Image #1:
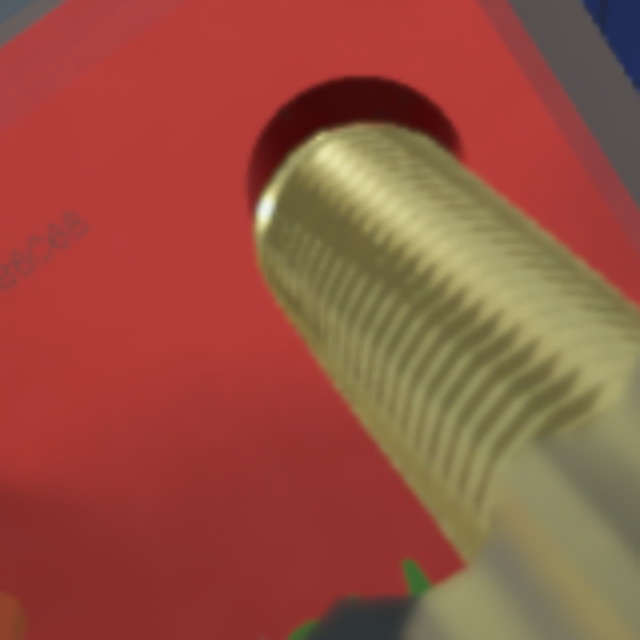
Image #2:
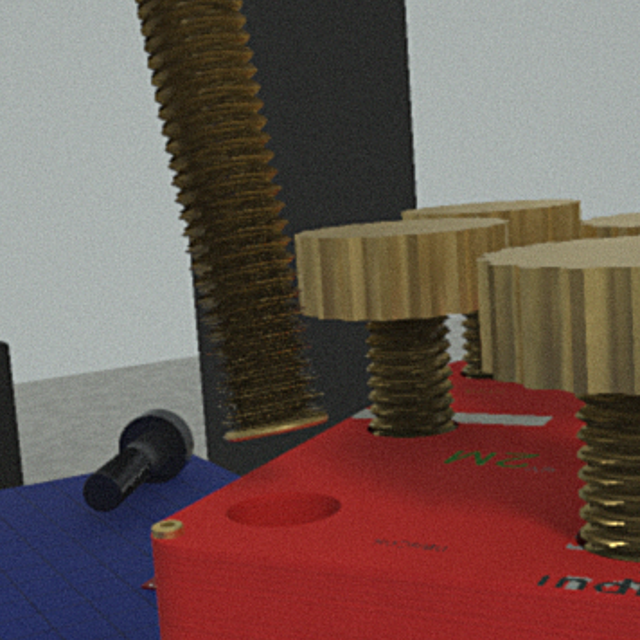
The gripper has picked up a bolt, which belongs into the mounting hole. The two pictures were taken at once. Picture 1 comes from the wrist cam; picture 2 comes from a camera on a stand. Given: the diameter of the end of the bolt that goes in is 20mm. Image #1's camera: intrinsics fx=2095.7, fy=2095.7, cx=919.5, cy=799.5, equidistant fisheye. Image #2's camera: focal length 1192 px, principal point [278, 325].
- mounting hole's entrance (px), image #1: [357, 183]
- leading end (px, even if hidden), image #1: [360, 227]
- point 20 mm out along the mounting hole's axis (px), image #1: [362, 248]
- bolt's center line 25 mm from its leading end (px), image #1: [439, 311]
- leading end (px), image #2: [277, 431]
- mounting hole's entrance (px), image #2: [283, 508]
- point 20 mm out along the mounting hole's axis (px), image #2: [275, 402]
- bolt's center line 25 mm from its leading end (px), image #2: [249, 296]
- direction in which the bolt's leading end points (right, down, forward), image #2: [0.20, 0.98, -0.05]
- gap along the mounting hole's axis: 14.5 mm
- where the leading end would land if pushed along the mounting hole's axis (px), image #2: [283, 509]
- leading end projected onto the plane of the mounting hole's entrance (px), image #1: [357, 182]
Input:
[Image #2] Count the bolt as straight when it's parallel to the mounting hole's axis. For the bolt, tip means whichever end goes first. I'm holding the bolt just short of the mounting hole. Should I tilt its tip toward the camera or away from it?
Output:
Away from the camera.
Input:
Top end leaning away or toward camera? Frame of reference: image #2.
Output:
away
